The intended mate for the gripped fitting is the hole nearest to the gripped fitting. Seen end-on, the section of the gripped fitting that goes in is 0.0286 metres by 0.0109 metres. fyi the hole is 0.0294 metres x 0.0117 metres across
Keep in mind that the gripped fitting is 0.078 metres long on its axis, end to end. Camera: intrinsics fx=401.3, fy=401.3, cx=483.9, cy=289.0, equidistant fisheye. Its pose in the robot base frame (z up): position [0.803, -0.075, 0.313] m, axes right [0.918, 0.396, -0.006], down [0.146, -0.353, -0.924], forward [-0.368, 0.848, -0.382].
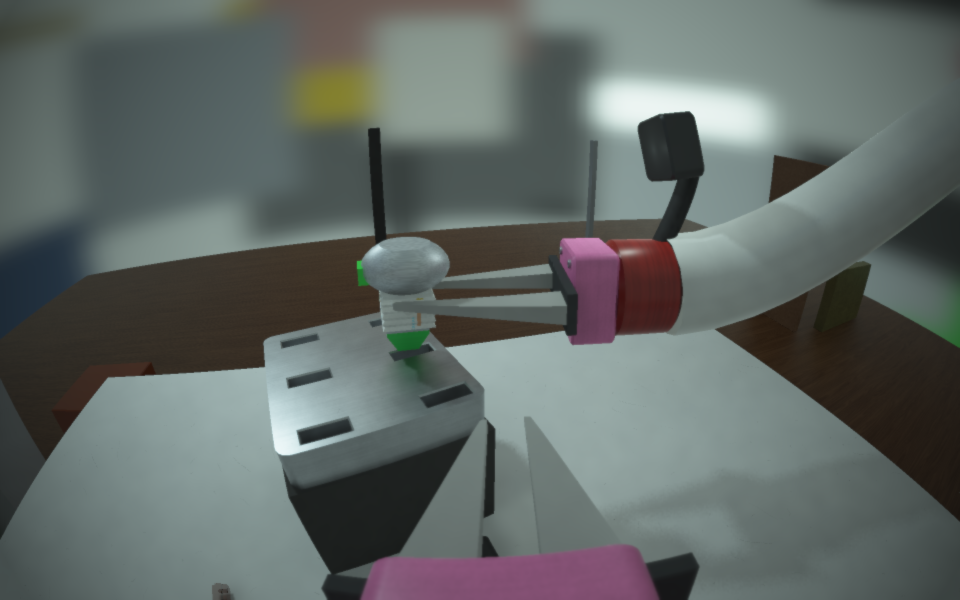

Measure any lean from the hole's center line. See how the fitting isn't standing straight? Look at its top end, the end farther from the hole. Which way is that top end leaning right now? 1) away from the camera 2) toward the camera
2

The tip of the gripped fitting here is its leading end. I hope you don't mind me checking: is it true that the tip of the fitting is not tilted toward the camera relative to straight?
Yes

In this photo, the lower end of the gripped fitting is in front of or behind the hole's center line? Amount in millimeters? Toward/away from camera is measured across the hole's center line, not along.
behind, 1 mm

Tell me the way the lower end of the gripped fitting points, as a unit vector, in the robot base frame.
[-0.12, 0.07, -0.99]

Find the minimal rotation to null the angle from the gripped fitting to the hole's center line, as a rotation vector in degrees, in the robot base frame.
[-4, -7, 0]

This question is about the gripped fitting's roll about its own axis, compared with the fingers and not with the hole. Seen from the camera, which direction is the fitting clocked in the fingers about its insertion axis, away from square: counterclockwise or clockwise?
counterclockwise

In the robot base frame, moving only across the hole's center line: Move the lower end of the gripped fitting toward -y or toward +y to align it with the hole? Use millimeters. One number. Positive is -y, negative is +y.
-1

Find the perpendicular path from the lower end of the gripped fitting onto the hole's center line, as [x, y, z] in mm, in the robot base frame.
[2.8, 0.7, 0.0]

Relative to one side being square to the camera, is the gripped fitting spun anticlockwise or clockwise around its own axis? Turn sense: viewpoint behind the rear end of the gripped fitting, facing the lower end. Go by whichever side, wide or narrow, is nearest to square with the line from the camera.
anticlockwise

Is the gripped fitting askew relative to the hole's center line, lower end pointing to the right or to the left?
left

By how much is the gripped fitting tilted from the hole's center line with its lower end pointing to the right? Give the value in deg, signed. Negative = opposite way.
-3

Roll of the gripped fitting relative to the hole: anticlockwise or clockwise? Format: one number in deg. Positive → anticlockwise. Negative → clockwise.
-14

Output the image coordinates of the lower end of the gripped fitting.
(408, 347)

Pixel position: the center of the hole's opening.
(412, 351)

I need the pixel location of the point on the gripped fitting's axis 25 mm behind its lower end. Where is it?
(406, 317)

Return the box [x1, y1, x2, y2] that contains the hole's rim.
[389, 342, 434, 360]

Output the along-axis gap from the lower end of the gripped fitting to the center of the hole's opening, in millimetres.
3 mm

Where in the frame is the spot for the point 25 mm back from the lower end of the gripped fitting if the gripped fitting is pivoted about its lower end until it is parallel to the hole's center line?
(404, 315)

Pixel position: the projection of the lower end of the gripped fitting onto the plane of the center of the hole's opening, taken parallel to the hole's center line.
(408, 350)
